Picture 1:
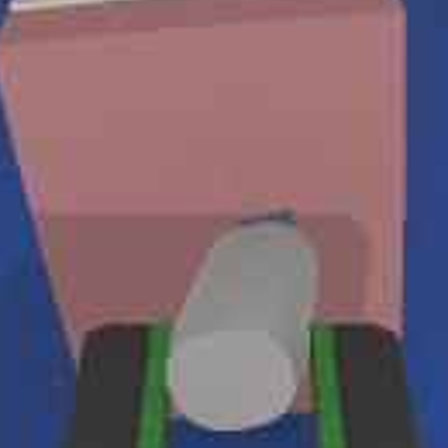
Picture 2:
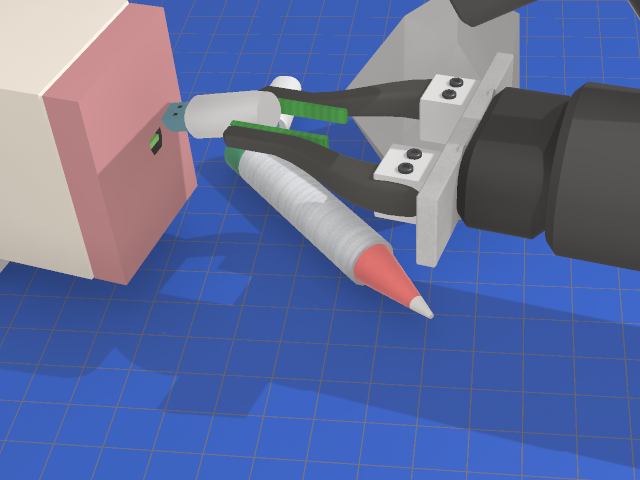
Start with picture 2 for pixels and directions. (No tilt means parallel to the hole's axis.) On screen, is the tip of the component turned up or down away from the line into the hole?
down
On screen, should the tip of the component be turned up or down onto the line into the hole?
up
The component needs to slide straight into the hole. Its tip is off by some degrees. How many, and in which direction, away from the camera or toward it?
16.2 degrees, away from the camera.
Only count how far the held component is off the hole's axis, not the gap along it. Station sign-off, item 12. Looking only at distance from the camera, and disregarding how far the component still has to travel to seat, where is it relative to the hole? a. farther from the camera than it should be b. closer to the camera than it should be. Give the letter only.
b
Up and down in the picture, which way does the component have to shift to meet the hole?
Down
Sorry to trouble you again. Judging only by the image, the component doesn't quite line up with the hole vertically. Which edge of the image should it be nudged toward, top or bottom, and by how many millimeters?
Bottom, 8.8 mm
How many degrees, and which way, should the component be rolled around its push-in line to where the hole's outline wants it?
12.4° clockwise.
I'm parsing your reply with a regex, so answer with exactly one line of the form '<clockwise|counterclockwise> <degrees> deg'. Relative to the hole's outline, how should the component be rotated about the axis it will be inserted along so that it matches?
clockwise 12.4 deg
